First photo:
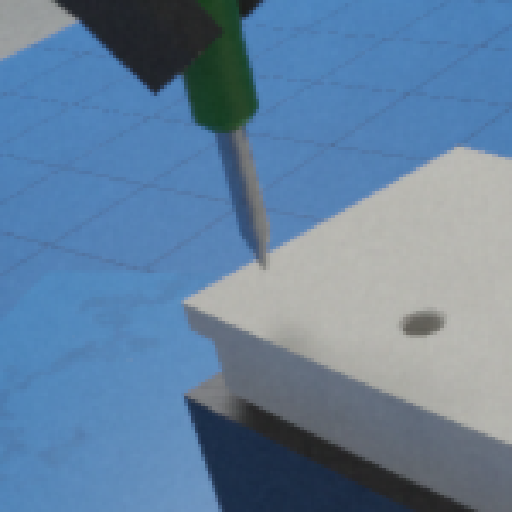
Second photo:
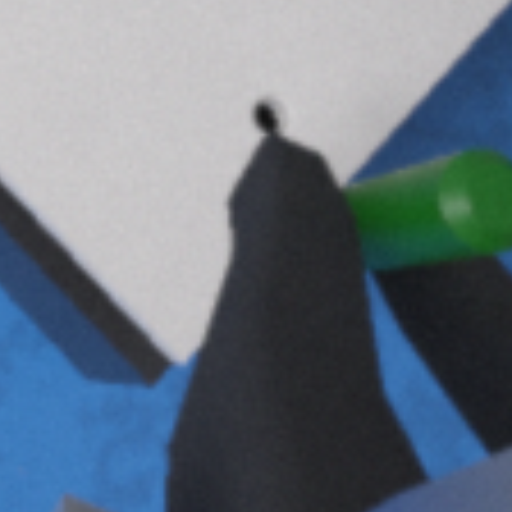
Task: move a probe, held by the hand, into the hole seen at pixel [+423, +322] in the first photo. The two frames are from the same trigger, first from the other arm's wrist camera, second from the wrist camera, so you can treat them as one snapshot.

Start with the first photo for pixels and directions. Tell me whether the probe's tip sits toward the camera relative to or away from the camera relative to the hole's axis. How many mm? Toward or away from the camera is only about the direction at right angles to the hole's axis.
Away, 16.7 mm
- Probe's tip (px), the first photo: (264, 269)
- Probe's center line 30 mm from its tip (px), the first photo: (225, 107)
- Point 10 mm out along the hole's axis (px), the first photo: (411, 269)
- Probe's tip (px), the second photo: (231, 254)
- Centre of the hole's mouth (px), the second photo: (273, 115)
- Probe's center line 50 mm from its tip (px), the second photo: (369, 225)
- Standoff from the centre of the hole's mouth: 7.5 mm
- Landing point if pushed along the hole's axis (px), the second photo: (216, 258)
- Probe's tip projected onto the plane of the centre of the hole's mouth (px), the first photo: (274, 307)
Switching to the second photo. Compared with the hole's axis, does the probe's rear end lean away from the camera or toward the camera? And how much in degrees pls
0 degrees
